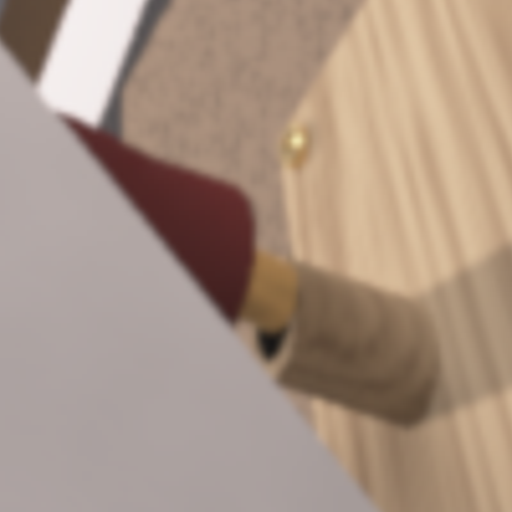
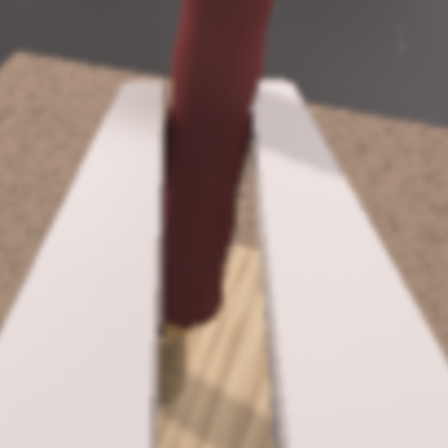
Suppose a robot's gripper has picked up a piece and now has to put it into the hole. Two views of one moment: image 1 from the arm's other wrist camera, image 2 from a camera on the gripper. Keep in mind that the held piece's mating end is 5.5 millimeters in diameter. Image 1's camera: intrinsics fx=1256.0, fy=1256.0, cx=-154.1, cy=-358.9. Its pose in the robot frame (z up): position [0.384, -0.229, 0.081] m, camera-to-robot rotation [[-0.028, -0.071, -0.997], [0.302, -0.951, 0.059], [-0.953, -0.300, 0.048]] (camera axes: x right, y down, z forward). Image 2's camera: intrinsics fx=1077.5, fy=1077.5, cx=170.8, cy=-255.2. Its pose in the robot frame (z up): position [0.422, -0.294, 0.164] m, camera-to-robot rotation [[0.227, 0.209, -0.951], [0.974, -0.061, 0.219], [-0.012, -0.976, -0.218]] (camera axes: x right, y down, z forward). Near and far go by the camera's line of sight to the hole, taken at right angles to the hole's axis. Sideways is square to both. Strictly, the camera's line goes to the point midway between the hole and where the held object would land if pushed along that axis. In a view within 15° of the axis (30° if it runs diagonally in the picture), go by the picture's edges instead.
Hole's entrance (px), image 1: [273, 316]
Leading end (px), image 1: [279, 296]
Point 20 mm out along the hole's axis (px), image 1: [38, 237]
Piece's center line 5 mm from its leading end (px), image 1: [223, 272]
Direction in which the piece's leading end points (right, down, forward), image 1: [0.91, 0.41, 0.06]
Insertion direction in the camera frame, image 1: [0.95, 0.30, -0.05]
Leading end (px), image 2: [176, 324]
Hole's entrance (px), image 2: [156, 321]
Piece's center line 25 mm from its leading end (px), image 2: [197, 194]
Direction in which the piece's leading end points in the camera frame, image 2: [-0.12, 0.95, 0.30]
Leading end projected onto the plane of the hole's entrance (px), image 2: [176, 331]
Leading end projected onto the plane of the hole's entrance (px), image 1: [293, 301]
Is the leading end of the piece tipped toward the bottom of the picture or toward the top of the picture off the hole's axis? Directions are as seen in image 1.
Down
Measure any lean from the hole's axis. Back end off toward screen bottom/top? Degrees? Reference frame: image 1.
Toward screen top, 4°
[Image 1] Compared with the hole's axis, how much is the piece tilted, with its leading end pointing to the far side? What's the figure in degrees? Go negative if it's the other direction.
8
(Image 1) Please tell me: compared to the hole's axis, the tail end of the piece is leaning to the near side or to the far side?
Near side
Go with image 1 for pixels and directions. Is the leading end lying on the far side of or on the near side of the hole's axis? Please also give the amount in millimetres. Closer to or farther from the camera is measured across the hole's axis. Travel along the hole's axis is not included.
3.5 mm to the near side
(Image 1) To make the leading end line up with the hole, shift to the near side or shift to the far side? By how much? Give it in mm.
3.5 mm to the far side
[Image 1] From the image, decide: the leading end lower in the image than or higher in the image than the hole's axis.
Higher
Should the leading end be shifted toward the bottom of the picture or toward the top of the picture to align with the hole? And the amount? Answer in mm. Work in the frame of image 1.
1.6 mm down
